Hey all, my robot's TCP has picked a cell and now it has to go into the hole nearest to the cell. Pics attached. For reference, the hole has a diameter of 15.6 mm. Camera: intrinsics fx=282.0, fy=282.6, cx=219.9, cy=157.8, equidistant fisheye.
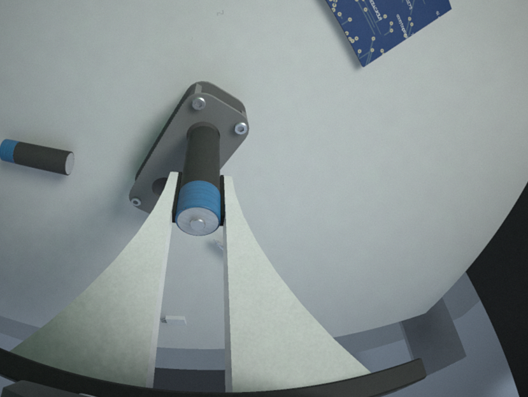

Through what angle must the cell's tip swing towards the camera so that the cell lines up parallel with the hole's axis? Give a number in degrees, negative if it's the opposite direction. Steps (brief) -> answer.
Tip at (203, 139)
50 mm back along its center line: (197, 222)
If it were straight, that would be at (197, 222)
The difference has a component of 0.3 px further from the camera
At about 2.14 px/mm, that's 0.3 / 2.14 = 0.1 mm
Its rear end leans asin(0.1 / 50) = 0° that way
Answer: 0

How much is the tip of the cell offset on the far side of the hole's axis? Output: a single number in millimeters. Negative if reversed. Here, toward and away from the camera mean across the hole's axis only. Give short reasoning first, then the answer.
Tip at (203, 139), hole at (203, 136)
Gap along the axis ≈ 2.1 mm
Pushed straight in, it lands at (204, 137)
Its miss has a component of 0.3 px further from the camera
Scale that way ≈ 1.88 px/mm
Offset = 0.3 / 1.88 = 0.2 mm
Answer: 0.2

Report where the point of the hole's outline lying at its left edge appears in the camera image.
(186, 135)

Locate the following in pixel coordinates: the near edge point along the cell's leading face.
(205, 125)

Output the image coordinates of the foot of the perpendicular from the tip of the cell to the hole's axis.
(203, 139)
